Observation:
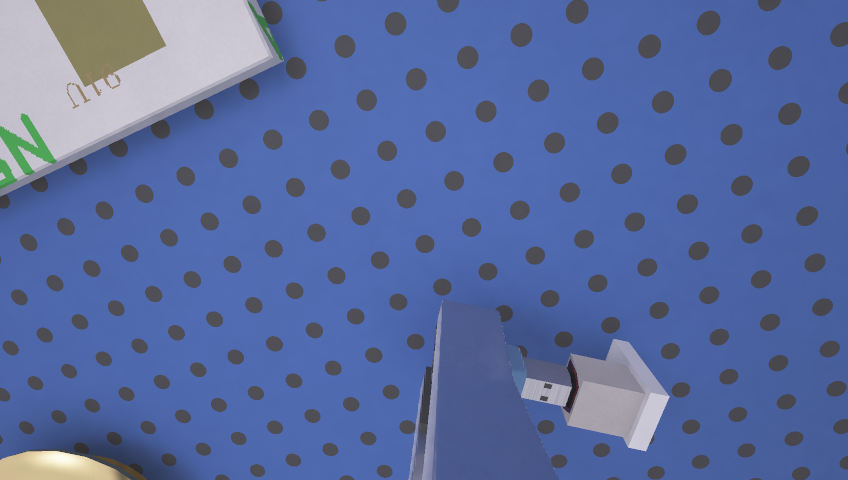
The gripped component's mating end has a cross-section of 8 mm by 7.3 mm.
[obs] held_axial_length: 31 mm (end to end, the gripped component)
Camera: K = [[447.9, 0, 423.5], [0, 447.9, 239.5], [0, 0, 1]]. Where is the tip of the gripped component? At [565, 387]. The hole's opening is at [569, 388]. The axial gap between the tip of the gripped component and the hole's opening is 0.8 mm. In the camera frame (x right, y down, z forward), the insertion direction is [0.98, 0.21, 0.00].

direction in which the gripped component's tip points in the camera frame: [0.98, 0.20, 0.00]
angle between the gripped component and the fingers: 90°
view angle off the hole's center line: 70°
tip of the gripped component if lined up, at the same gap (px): [565, 387]
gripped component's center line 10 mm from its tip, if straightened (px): [525, 379]
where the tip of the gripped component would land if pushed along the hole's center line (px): [568, 388]
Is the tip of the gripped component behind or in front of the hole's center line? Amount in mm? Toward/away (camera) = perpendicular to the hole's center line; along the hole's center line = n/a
0 mm
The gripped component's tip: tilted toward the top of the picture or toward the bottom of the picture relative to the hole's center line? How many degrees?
0°
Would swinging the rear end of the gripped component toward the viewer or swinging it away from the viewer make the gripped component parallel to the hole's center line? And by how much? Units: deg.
0°
